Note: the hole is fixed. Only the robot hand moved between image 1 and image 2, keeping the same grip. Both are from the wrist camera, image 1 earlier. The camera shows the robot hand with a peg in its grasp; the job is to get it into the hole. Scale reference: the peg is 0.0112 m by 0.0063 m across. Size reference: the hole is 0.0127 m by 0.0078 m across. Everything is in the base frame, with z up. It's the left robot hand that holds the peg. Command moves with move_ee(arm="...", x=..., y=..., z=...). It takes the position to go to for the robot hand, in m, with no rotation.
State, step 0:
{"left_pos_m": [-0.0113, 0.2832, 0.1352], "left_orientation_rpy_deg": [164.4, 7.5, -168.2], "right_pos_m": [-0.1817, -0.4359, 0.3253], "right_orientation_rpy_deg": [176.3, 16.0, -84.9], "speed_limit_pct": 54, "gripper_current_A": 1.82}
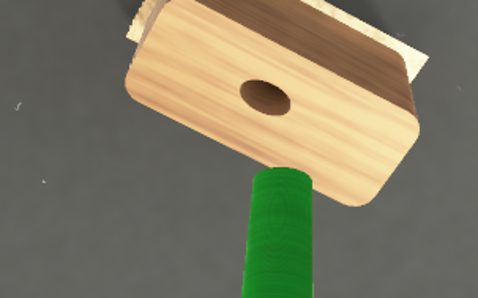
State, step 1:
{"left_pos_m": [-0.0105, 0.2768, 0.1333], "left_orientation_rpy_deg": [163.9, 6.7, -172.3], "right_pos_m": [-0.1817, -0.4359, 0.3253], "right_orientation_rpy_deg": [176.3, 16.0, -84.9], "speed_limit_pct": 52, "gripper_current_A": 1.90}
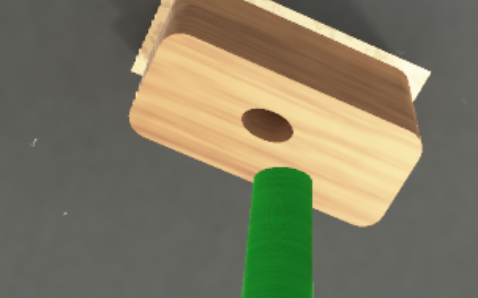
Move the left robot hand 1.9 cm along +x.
move_ee(arm="left", x=0.0085, y=0.2768, z=0.1333)
